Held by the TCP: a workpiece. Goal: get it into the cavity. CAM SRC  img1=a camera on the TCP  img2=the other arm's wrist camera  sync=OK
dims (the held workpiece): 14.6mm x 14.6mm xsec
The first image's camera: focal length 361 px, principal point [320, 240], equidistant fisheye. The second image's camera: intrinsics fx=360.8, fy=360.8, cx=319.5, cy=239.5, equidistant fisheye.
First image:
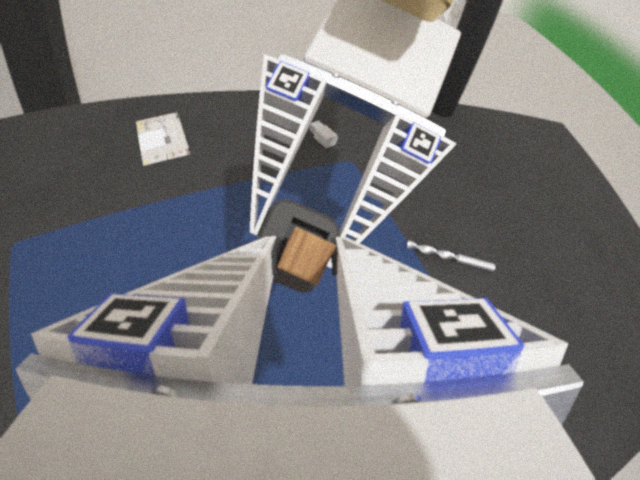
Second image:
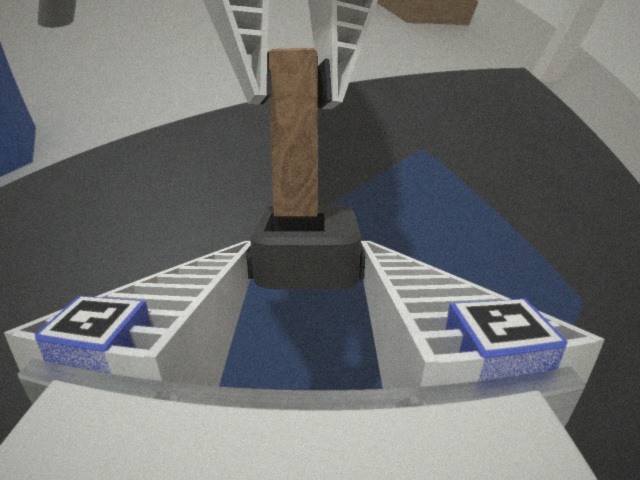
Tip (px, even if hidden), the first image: [299, 252]
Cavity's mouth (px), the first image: [303, 243]
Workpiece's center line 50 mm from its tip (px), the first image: [305, 255]
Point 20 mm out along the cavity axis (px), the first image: [305, 244]
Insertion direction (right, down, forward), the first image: [-0.09, -0.01, 1.00]
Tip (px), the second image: [297, 211]
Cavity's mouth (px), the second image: [295, 221]
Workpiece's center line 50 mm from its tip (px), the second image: [294, 67]
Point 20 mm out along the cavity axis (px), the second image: [294, 164]
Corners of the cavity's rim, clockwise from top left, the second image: [271, 213], [324, 212], [324, 231], [263, 231]
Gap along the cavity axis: 2.2 mm
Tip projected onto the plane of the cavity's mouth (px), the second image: [297, 217]
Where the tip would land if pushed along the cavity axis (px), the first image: [299, 252]

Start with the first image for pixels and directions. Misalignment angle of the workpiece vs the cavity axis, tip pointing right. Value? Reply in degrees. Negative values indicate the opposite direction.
-1

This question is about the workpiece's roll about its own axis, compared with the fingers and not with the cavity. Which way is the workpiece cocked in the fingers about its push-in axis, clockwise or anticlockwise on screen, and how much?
clockwise, 25°

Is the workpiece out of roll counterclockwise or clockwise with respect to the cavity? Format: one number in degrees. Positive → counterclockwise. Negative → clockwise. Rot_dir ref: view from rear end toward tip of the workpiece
-1

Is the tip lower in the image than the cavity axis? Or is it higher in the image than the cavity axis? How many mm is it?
Lower, 4.4 mm

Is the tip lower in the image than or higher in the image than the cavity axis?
Lower
